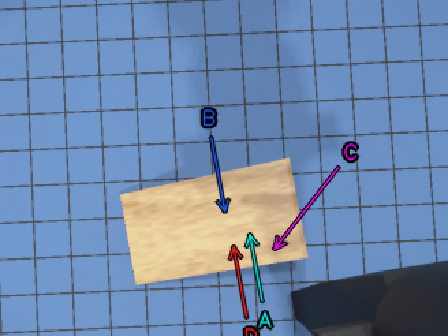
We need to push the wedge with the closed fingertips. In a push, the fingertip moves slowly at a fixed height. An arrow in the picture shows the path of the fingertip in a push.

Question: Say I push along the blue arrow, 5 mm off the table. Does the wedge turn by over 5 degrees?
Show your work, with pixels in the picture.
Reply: The push goes from (211, 137) to (224, 211).
In the picture, it goes mostly down.
The center of mass is at (228, 221).
The push's line passes through the center of mass.
Pushing down, through the center of mass, slides it with almost no turn.
Answer: No.
